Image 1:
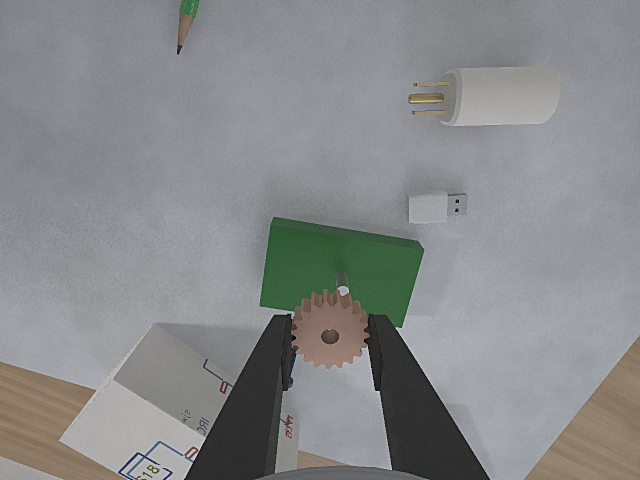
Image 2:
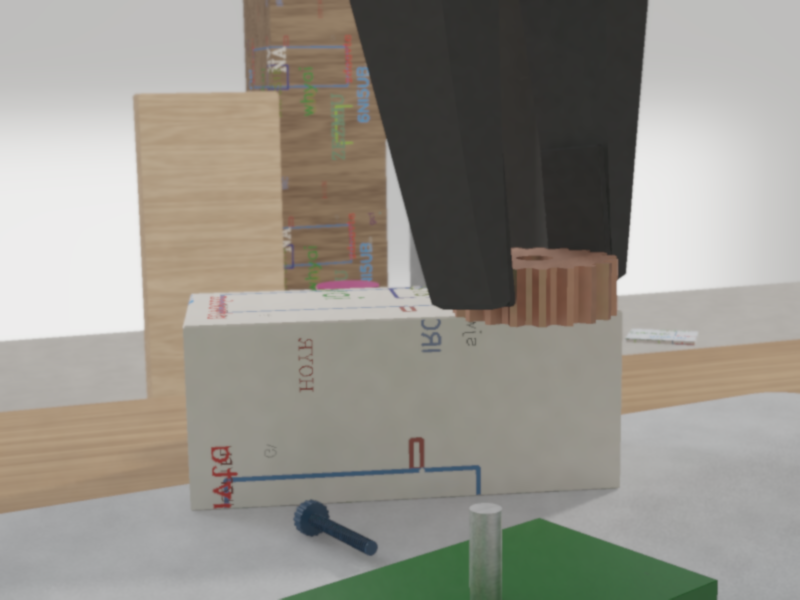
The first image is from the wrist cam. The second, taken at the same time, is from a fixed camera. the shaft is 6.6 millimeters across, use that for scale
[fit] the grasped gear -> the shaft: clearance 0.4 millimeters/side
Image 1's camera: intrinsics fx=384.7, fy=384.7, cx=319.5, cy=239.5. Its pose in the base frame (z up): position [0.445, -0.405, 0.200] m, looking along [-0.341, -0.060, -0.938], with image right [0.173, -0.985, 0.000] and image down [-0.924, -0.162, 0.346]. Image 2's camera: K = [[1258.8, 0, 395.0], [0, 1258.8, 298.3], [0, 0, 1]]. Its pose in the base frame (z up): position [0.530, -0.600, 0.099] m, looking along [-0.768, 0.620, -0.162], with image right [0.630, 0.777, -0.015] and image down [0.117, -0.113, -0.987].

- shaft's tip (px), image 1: (342, 291)
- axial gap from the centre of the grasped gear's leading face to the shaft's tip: 39.5 mm
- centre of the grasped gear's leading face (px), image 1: (329, 322)
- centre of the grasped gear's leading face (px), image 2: (534, 312)
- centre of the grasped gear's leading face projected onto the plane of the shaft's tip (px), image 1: (327, 281)
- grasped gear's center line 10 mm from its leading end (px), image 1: (330, 335)

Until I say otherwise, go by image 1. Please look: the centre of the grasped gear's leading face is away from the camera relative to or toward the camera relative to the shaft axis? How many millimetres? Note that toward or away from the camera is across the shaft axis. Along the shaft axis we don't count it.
toward, 6.7 mm
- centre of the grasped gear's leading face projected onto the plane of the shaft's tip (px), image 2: (533, 504)
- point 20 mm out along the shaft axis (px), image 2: (485, 411)
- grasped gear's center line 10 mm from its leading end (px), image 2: (534, 262)
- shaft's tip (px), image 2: (485, 508)
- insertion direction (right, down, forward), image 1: [0.00, -0.35, 0.94]

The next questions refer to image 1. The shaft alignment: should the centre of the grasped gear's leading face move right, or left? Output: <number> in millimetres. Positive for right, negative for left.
7.6

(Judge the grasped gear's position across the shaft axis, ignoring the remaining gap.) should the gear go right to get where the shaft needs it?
yes
